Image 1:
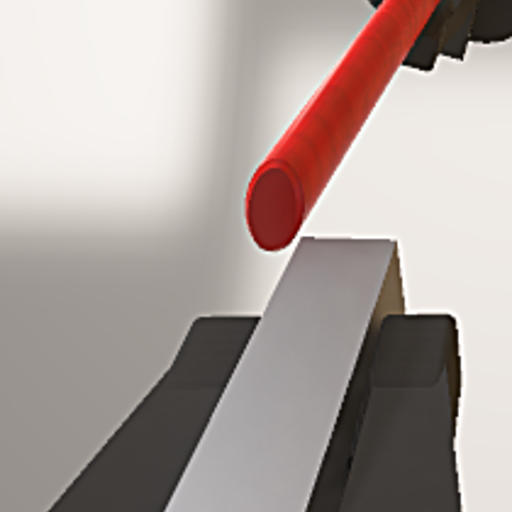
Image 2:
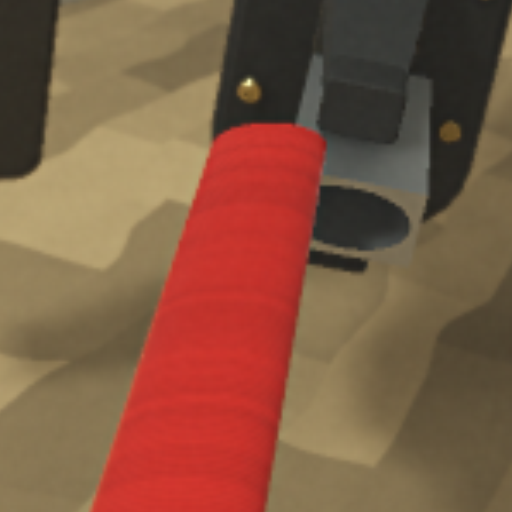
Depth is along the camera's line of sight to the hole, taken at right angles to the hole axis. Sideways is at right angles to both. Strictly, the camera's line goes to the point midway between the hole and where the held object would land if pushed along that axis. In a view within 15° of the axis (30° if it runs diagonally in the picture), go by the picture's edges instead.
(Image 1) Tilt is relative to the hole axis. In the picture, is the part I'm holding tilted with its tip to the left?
Yes
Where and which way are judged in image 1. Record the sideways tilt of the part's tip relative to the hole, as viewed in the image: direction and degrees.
Left, 4°
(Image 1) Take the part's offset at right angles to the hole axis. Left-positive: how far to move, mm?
-16 mm
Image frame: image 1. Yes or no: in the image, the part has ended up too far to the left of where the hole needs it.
Yes
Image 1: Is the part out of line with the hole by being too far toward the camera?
Yes
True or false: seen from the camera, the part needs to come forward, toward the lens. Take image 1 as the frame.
False
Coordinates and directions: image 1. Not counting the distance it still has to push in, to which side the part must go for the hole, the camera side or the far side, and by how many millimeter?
To the far side, 7 mm.
